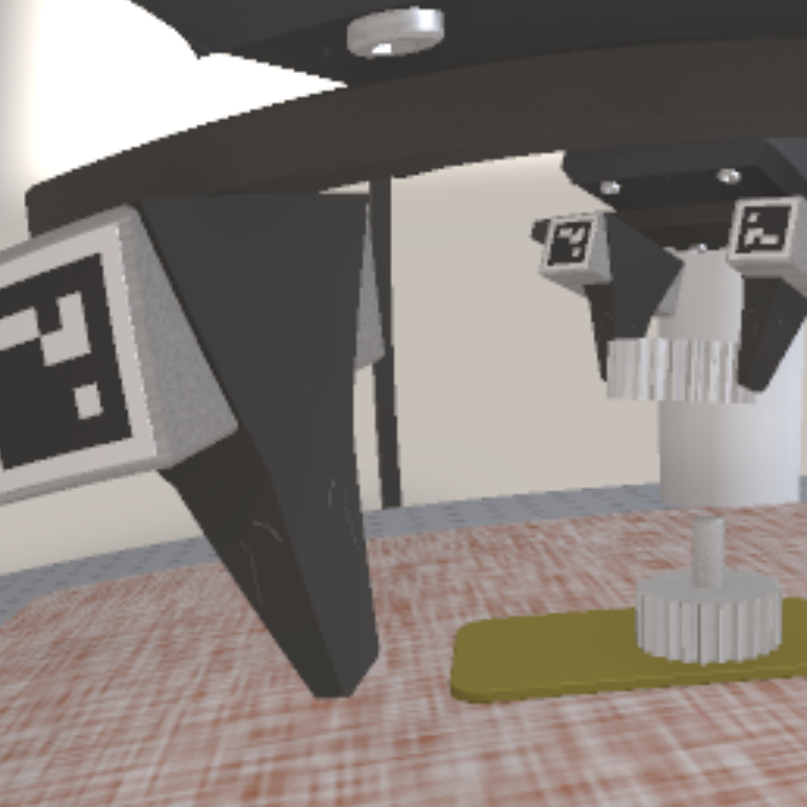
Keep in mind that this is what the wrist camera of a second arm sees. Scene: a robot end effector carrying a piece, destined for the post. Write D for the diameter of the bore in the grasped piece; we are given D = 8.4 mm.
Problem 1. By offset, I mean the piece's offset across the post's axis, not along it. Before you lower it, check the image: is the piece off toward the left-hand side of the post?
Yes

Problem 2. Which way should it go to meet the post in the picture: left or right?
Right

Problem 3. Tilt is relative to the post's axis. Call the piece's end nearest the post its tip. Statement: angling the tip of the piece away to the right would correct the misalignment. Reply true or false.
true

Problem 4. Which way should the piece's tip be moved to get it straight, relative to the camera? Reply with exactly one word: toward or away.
away

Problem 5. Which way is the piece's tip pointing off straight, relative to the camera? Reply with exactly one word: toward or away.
toward

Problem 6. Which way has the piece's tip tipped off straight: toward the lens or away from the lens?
Toward the lens, by 4°.
